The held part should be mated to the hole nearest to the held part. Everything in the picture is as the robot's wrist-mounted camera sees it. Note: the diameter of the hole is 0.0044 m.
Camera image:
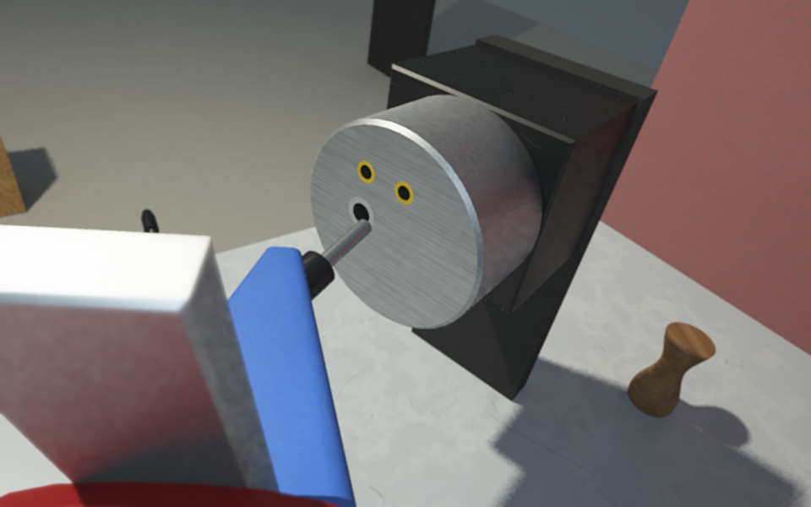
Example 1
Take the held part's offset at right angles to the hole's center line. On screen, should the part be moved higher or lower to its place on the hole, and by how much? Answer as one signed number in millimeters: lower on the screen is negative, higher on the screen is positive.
+3 mm
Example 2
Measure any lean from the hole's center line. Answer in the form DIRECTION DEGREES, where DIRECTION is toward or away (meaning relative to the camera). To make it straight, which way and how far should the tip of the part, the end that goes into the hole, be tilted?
away 3
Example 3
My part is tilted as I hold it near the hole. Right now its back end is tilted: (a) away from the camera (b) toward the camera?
a
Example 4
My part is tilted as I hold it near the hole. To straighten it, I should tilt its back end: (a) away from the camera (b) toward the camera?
b
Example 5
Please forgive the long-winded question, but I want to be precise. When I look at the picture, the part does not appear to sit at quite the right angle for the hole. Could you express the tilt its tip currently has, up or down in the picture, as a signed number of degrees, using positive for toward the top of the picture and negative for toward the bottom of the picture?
+11°
